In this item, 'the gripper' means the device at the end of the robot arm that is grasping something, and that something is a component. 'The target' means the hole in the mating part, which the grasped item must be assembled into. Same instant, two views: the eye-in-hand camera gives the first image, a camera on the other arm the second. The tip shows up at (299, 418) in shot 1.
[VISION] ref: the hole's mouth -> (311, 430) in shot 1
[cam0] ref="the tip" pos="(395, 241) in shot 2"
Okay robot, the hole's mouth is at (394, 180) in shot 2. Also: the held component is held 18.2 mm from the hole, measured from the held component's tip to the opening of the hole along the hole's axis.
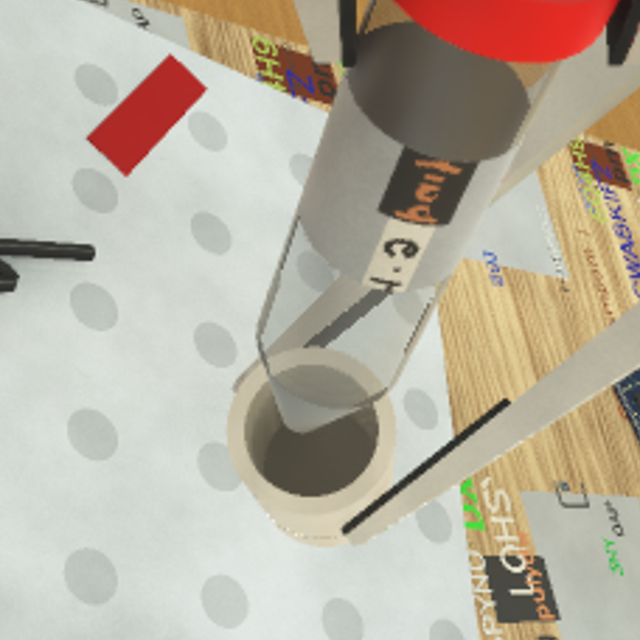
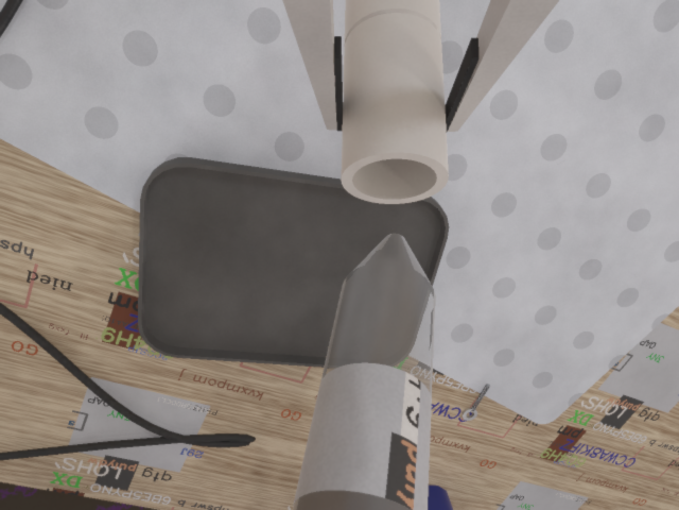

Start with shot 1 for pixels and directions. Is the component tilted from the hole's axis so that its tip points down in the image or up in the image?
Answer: Down
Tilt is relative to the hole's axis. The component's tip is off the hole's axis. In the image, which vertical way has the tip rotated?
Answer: Down
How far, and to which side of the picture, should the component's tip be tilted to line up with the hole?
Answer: 15.9° to the right
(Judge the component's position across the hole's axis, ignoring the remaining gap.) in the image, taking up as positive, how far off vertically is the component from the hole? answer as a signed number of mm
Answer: -1.0 mm
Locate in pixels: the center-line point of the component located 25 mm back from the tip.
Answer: (336, 330)
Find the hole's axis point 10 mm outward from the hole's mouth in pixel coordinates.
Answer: (308, 420)
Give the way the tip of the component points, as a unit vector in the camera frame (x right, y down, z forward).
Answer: [-0.26, 0.53, 0.81]
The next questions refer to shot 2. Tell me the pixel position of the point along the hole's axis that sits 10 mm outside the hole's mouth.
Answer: (394, 212)
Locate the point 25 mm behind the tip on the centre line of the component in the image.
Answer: (386, 308)
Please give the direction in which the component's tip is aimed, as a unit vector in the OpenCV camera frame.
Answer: [0.16, -0.68, 0.71]
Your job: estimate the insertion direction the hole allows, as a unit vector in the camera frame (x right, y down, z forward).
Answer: [0.02, -0.95, 0.32]
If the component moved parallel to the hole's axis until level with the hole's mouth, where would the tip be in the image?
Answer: (394, 183)
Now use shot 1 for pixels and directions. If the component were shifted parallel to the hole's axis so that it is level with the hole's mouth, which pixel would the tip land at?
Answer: (304, 435)
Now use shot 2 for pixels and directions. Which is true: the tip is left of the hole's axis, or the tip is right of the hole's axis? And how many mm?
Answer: 0.0 mm
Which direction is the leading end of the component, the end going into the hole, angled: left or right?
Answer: right
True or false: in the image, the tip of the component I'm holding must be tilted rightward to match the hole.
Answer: False
